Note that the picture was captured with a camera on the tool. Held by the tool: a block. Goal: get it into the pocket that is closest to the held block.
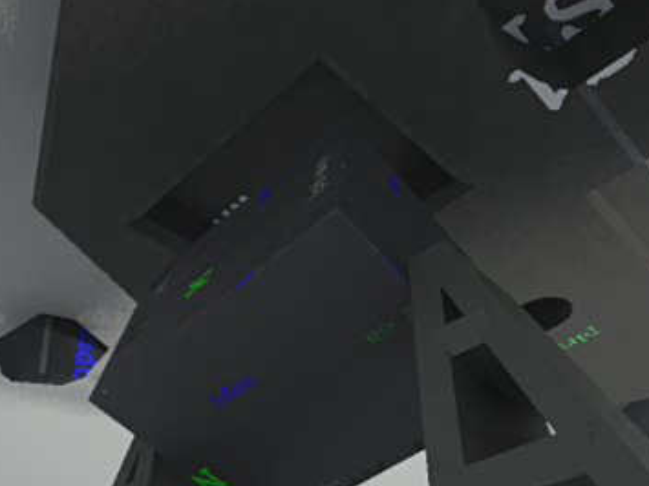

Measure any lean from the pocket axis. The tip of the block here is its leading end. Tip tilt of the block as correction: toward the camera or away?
As correction, the tip should be tilted 20.7° toward the camera.
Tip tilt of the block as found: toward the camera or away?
As found, the tip is tilted 20.7° away from the camera.
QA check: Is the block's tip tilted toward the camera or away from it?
The tip is tilted 20.7° away from the camera.
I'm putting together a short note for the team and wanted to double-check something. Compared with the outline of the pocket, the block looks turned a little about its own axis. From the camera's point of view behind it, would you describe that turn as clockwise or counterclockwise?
Clockwise
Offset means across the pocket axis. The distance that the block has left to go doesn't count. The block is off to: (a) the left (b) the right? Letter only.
b
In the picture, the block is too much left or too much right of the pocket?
Too much right
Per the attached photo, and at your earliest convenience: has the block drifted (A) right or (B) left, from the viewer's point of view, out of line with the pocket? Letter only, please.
A
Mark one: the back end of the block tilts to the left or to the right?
left
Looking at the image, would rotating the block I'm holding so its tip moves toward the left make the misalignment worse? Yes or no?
No
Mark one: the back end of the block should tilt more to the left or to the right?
right
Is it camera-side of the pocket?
Yes.
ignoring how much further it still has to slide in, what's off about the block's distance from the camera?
it's too close
